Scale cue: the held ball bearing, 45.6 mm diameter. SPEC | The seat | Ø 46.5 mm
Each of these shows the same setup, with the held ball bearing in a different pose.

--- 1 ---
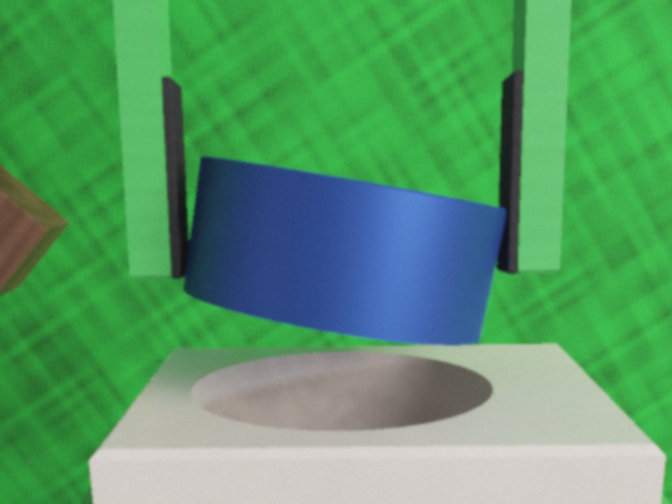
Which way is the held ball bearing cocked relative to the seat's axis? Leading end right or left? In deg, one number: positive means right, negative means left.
-11
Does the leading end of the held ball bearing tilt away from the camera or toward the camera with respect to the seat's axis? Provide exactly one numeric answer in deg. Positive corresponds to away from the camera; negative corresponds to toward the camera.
-4
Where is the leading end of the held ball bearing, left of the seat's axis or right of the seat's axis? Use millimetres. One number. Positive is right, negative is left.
-1.3
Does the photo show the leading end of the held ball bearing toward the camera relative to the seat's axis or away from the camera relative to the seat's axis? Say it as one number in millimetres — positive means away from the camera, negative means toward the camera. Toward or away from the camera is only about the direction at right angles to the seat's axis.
1.9
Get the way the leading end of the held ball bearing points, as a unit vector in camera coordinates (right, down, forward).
[-0.17, 0.95, 0.25]

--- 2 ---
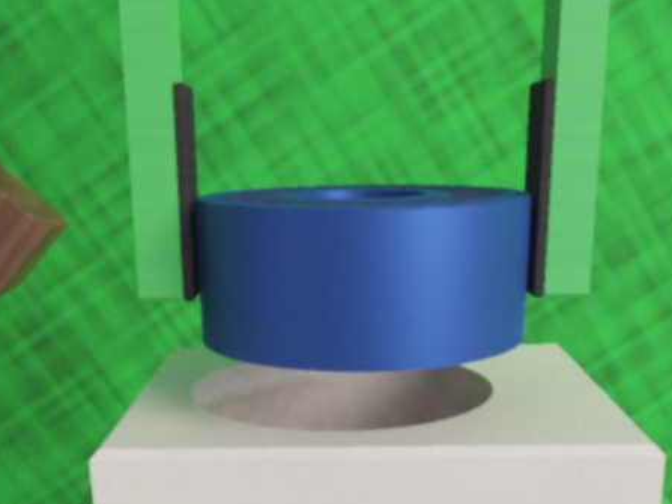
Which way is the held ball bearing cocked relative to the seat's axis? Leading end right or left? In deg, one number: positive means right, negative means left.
0
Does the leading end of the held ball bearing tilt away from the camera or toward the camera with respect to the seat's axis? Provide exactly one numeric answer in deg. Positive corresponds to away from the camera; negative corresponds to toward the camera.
0
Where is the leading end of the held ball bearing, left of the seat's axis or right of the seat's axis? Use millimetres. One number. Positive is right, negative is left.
3.1
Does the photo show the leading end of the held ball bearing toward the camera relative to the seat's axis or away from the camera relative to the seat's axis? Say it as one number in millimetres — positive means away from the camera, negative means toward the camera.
-7.9
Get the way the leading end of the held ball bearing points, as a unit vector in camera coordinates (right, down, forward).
[0.02, 0.95, 0.32]

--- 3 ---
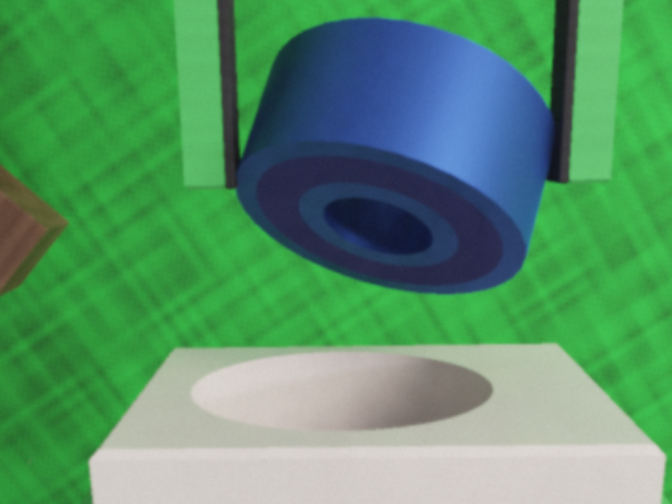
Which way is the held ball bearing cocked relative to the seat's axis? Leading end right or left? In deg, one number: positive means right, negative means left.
-16
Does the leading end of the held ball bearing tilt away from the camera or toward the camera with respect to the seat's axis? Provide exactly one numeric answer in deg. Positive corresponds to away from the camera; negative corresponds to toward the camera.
-32
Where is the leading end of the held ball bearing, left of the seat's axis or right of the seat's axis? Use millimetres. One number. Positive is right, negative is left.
5.6
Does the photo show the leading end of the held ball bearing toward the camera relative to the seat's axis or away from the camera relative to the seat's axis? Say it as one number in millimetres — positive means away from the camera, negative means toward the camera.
5.7
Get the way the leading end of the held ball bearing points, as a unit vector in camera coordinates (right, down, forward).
[-0.27, 0.94, -0.20]

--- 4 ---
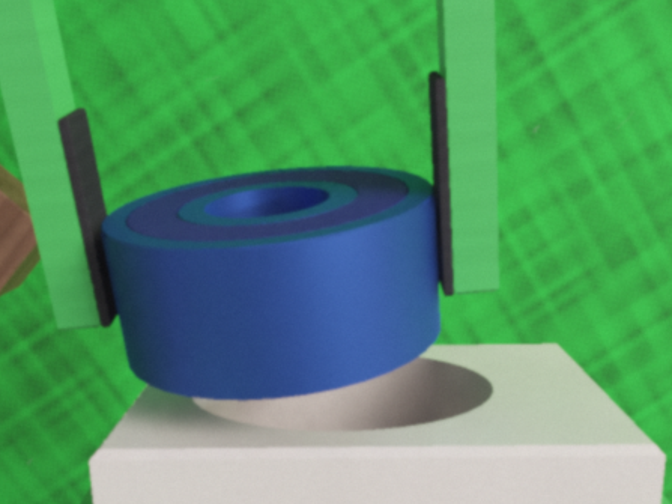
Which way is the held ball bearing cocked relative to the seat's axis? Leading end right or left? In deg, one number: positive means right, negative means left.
5
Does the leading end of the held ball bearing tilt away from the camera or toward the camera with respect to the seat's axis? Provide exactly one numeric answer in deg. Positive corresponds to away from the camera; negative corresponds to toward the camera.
8
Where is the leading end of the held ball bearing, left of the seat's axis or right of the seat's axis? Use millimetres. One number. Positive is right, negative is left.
-8.5
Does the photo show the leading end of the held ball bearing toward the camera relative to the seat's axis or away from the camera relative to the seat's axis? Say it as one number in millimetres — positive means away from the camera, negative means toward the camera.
-5.9
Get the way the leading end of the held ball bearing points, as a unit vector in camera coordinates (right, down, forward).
[0.10, 0.89, 0.45]

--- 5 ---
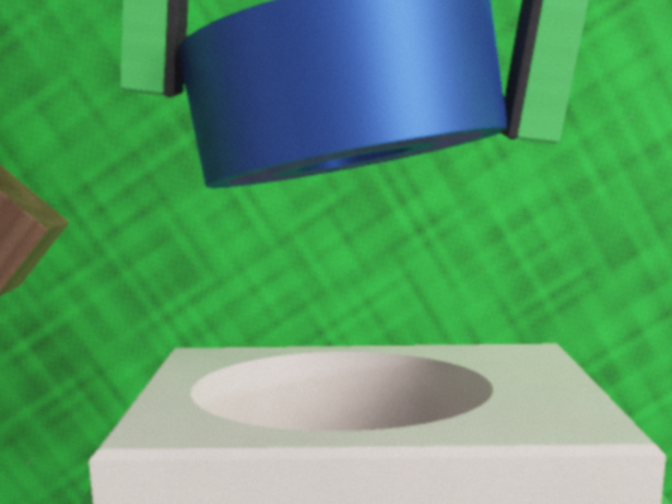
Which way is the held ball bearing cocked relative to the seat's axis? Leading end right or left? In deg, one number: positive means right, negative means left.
9
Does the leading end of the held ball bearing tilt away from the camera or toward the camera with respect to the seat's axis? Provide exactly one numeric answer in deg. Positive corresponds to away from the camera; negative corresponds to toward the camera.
-6
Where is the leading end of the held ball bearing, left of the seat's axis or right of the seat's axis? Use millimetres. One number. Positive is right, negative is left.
2.3
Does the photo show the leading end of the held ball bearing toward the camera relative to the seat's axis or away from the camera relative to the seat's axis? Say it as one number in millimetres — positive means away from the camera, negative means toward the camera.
6.6
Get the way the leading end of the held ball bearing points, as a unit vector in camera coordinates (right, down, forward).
[0.18, 0.96, 0.22]

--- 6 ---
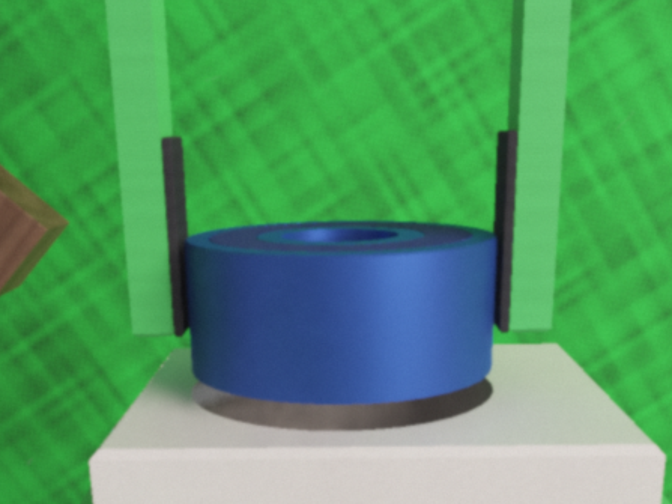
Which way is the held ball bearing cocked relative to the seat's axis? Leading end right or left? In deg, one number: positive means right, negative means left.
0
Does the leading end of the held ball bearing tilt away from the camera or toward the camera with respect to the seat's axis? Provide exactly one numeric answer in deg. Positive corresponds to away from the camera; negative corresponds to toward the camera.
0
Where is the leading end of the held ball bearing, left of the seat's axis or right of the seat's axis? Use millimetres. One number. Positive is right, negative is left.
0.0
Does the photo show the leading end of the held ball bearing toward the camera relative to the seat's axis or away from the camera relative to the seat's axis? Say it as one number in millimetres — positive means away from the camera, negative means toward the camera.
0.0
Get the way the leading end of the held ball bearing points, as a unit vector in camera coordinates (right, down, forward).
[0.02, 0.95, 0.32]

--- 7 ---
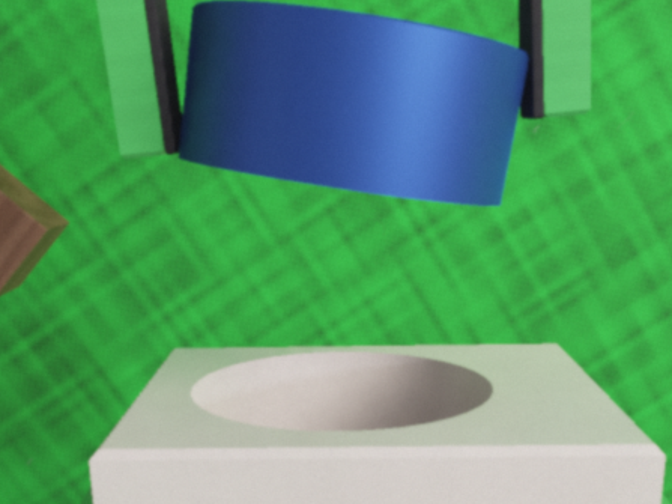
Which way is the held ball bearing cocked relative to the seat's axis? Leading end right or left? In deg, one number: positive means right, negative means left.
-9
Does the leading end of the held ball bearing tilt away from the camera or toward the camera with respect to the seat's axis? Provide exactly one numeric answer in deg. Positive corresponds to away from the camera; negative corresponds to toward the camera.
-1
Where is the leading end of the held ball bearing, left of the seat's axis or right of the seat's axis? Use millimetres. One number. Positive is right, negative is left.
0.1
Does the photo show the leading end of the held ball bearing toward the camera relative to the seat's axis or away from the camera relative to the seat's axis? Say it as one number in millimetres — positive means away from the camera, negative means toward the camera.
-2.8
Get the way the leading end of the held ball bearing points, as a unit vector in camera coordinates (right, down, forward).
[-0.14, 0.94, 0.31]

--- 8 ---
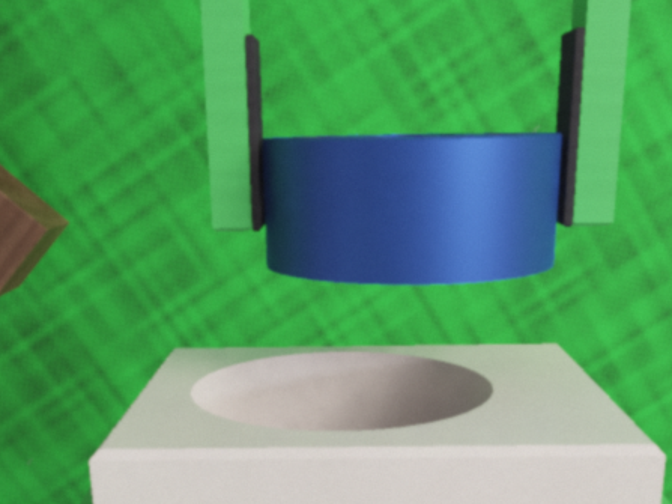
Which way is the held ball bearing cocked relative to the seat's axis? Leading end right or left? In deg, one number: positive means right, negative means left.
0
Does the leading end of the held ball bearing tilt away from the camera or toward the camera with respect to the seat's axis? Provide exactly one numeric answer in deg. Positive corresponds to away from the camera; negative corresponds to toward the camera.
0
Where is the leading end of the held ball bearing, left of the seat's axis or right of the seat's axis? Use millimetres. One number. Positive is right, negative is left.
10.5
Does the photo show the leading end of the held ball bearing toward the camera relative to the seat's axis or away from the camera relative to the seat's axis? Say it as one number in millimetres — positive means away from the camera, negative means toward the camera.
12.1
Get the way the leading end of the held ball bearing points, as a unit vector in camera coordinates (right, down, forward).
[0.02, 0.95, 0.32]
